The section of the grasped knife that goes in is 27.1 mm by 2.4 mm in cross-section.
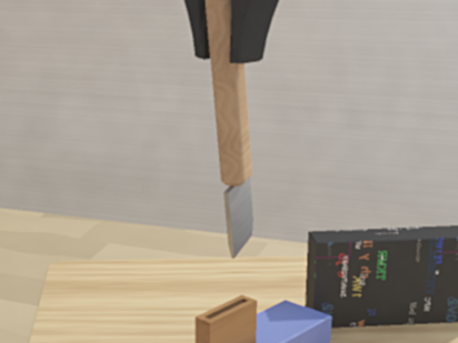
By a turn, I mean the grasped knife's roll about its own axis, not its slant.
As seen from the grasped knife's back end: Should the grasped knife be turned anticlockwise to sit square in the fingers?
no

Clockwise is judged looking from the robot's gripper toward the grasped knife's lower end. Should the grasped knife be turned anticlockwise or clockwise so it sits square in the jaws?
clockwise

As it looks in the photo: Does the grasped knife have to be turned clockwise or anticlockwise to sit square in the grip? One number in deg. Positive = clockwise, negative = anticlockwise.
19
